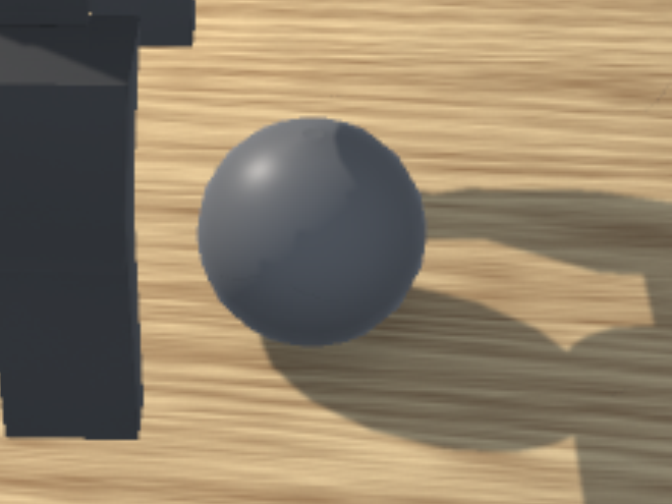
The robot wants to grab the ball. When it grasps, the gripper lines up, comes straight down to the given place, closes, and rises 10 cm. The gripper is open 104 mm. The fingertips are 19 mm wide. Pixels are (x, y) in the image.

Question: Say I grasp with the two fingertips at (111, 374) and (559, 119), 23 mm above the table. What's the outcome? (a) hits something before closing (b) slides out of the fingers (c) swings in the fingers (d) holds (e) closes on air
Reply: d
